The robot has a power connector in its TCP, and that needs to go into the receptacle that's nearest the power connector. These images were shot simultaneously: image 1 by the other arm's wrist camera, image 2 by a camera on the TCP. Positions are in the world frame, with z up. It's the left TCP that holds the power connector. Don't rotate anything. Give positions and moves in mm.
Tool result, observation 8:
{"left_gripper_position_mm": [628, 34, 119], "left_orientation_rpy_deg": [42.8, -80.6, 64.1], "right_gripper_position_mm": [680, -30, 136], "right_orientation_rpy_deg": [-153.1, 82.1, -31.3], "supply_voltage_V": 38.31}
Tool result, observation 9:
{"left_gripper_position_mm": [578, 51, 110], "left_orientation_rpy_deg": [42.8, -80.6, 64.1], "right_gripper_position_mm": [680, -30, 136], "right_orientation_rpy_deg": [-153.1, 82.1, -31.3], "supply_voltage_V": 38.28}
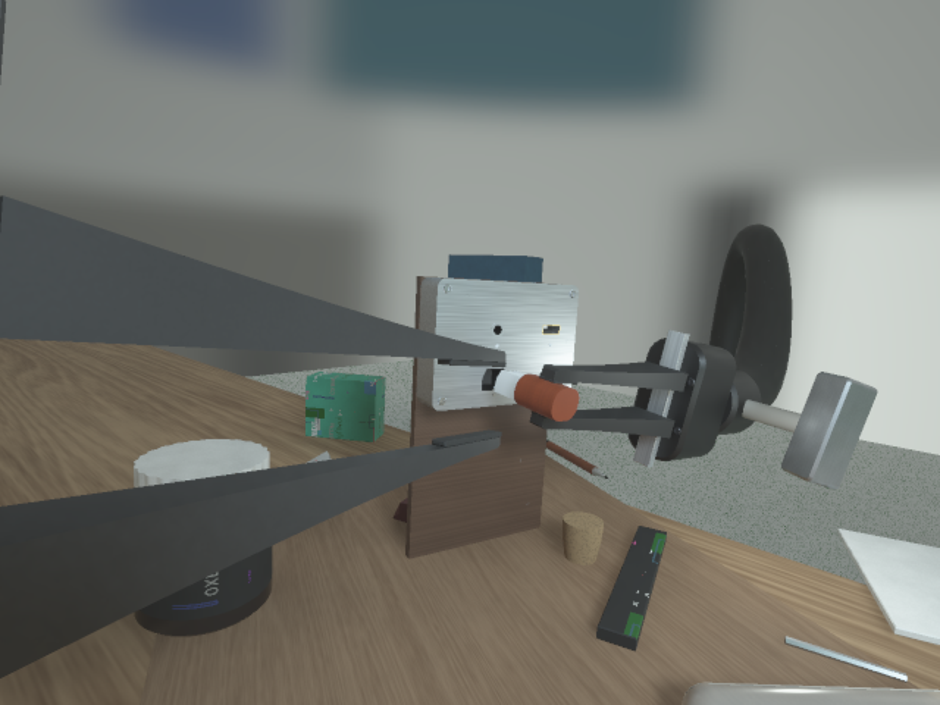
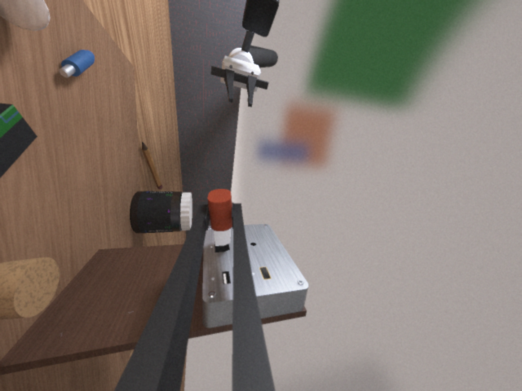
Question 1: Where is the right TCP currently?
[680, -30, 136]
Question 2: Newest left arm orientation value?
[42.8, -80.6, 64.1]
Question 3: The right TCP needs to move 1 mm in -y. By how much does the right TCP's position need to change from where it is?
[0, -1, 0]
